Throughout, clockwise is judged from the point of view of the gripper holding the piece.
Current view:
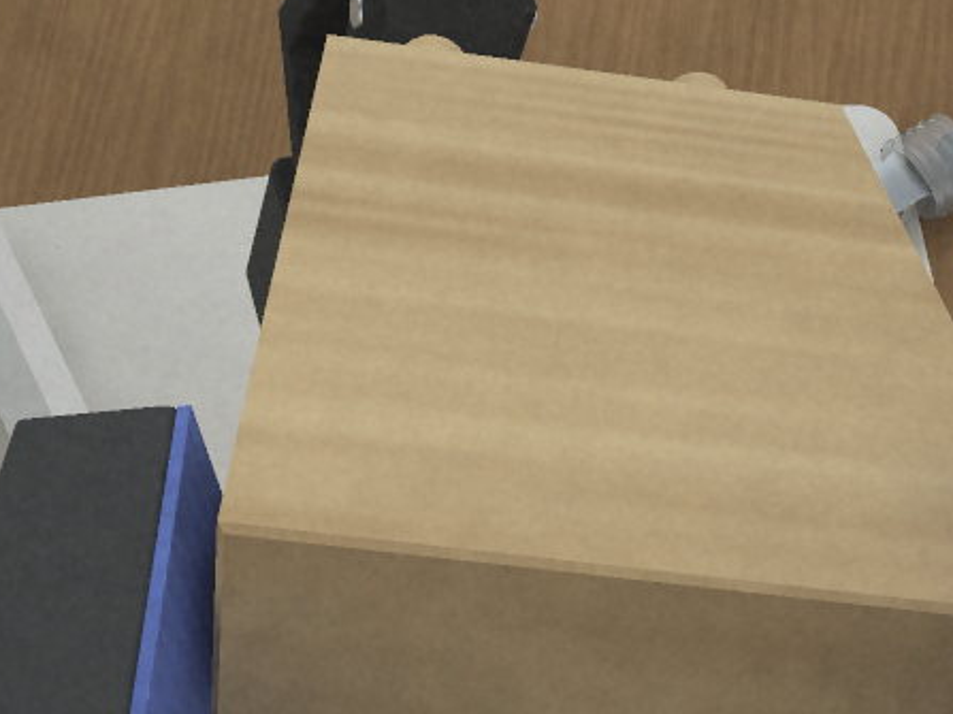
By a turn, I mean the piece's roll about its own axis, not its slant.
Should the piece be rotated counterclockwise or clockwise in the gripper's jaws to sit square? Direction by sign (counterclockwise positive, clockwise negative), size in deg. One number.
14
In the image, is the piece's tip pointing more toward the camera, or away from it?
Away
